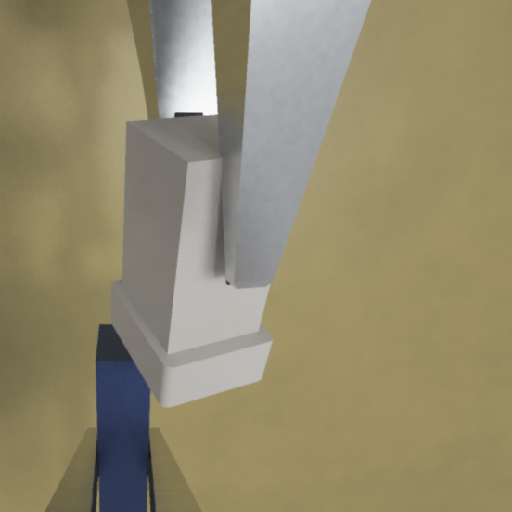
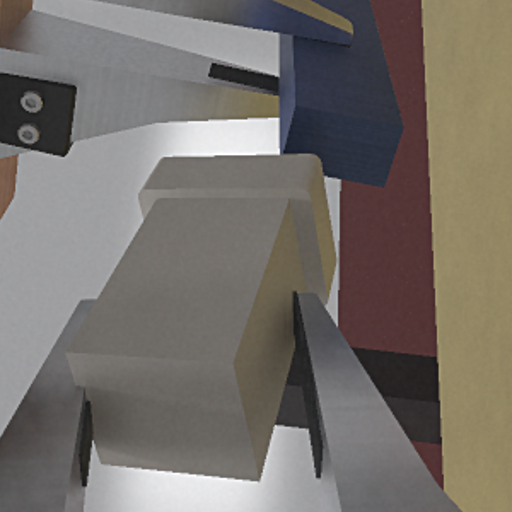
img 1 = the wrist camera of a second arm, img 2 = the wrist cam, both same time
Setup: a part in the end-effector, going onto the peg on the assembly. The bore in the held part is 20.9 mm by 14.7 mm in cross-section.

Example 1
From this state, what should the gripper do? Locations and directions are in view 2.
Swing the part's tail end 11.9 deg right, pivoting on its leading end. Roll it 21.6 deg clockwise, as seen from its tail end. Move the part 17 mm right and 9 mm towards the camera. Then guide it straight on.
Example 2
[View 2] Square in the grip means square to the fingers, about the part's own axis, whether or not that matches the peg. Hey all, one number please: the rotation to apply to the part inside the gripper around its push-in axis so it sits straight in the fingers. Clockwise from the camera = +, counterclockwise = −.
10.7°
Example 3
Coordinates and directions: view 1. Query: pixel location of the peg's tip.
(123, 341)
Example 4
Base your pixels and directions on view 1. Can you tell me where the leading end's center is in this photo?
(181, 347)
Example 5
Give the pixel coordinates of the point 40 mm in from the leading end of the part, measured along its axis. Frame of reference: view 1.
(204, 166)
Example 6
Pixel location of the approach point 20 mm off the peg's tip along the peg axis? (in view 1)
(123, 266)
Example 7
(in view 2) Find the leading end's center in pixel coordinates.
(247, 211)
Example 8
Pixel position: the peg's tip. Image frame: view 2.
(340, 147)
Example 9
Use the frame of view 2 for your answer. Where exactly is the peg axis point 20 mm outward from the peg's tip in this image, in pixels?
(349, 217)
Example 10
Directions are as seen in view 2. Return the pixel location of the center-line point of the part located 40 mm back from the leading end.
(175, 385)
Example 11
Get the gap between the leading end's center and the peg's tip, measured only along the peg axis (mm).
6 mm
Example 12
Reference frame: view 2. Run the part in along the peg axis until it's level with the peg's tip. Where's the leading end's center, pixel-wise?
(248, 190)
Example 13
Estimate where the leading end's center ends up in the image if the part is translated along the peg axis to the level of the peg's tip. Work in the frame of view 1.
(179, 371)
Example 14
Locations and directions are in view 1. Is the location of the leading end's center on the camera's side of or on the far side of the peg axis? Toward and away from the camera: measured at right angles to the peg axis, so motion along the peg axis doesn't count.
camera's side
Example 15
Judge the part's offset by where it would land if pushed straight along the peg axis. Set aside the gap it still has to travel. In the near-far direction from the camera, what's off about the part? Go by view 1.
It's too near the camera.
